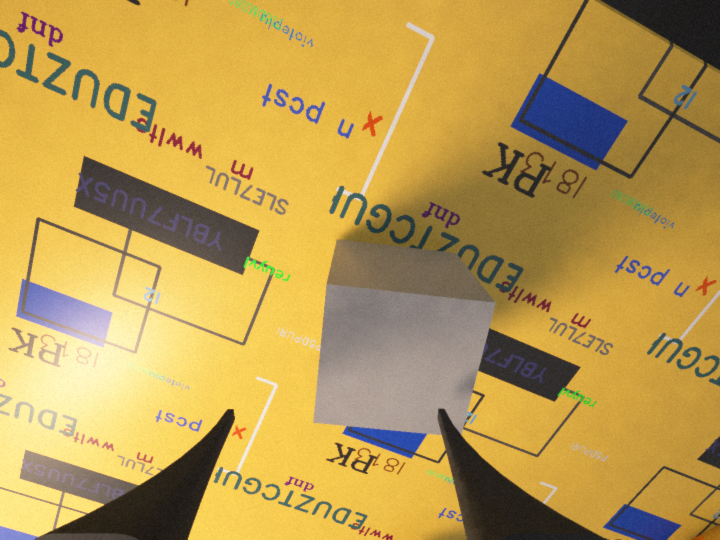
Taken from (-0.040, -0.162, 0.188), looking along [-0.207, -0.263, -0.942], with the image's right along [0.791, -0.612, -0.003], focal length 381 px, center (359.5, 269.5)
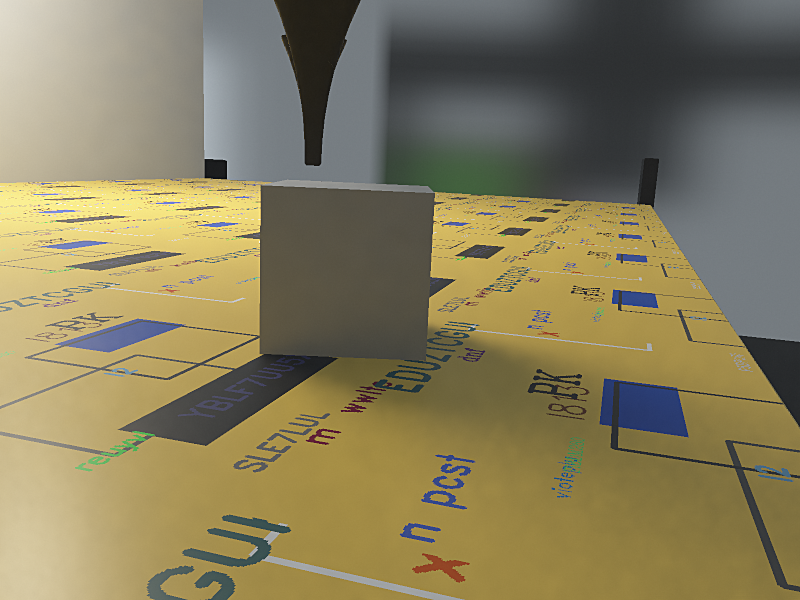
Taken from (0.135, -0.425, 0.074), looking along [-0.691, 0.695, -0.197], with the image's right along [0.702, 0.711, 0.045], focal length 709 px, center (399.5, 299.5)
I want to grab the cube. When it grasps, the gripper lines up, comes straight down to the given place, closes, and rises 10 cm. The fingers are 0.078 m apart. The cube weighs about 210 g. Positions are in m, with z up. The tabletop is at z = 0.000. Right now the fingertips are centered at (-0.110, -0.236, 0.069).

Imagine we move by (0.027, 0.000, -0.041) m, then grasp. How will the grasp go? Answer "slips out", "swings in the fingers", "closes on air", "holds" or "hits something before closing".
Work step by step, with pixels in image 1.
Open fingertips: (303, 324) and (470, 324)
Their height above the table: 0.029 m
Way in: clear.
The fingers overlap it by 0.033 m from their tips.
Width at the pads: 0.062 m
Once gripped, the pads press on it about 5° from head-on.
Weight: about 210 g
Center of mass: (392, 328), 0.001 m horizontally from the middle of where it's gripped
The pads can hold that.
Answer: holds
